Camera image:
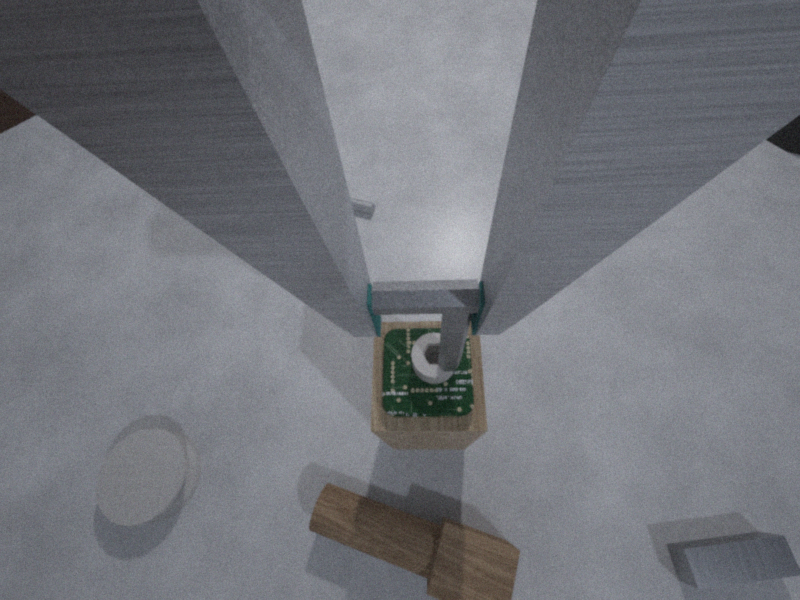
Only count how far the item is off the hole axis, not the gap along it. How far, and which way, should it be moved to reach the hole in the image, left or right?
6.3 mm left
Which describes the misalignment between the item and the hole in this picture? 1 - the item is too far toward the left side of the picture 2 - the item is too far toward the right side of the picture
2
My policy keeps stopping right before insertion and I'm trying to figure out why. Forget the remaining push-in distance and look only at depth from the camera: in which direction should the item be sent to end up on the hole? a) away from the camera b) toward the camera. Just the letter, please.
a
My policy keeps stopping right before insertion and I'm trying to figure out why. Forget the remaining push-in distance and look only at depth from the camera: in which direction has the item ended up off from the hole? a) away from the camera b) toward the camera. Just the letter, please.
b
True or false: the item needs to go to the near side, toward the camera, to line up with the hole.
False
